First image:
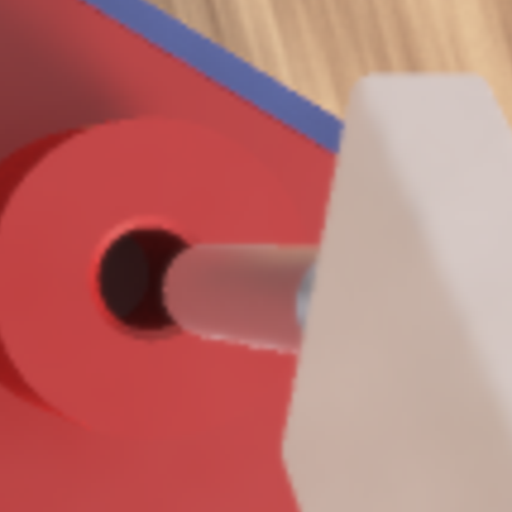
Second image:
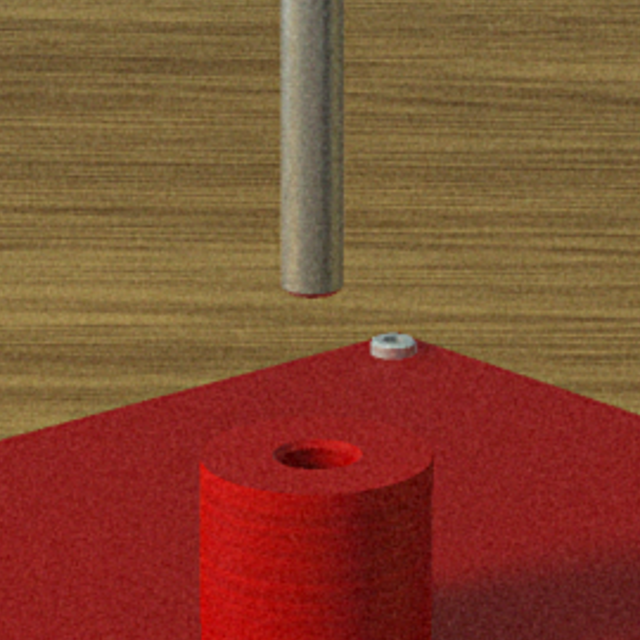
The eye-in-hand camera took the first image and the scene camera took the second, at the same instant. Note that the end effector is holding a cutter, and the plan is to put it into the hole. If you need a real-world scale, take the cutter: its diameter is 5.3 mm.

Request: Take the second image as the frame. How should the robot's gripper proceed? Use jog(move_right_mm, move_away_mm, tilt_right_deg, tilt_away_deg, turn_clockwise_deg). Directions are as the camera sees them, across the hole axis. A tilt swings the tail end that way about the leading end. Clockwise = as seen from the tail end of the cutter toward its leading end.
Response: jog(0.4, 0.0, 0, 0, 0)
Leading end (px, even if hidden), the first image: [208, 289]
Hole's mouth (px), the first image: [151, 278]
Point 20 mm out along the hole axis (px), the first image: [228, 285]
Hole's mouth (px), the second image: [317, 454]
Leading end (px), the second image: [312, 290]
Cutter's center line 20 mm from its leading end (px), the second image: [312, 62]
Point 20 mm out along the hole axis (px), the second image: [317, 230]
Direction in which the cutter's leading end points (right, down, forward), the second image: [-0.02, 0.97, 0.24]
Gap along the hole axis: 1.47 cm
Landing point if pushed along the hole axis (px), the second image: [312, 454]
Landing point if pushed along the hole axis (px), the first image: [153, 284]
